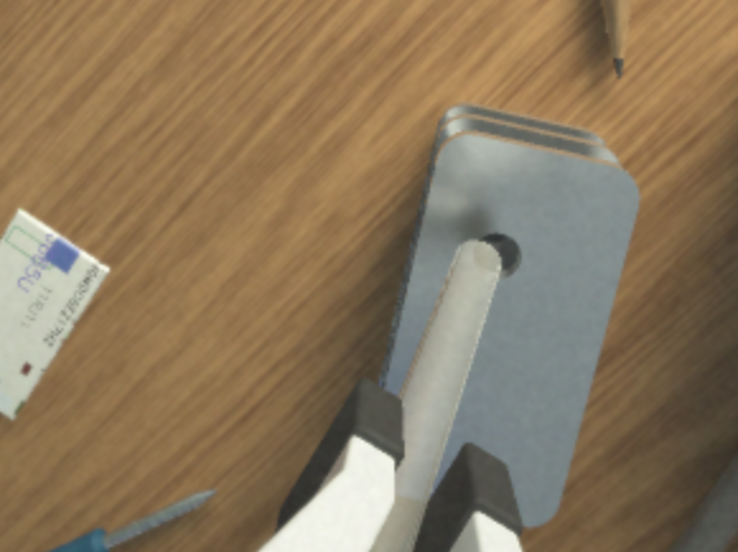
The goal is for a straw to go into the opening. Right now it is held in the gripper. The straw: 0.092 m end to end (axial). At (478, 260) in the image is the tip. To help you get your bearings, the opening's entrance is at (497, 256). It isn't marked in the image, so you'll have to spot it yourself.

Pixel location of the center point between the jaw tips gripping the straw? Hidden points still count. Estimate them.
(393, 487)
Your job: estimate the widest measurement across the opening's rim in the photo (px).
48
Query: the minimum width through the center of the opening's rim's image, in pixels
45
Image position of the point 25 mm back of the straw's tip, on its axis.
(447, 346)
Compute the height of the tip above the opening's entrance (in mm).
9.7
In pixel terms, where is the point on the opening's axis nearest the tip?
(500, 275)
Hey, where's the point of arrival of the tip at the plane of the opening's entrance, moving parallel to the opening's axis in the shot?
(476, 242)
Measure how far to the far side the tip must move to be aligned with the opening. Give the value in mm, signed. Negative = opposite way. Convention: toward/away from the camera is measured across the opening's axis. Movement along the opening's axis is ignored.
3.6
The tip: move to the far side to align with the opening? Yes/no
Yes
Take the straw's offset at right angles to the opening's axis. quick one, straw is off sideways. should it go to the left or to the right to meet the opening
to the right
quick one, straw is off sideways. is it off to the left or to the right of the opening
to the left
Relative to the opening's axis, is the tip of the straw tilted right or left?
Right
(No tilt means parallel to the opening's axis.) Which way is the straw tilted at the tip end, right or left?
Right
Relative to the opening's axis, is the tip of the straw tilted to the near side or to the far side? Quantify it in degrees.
12 degrees to the near side
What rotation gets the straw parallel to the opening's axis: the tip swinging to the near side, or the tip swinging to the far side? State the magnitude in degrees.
12 degrees to the far side
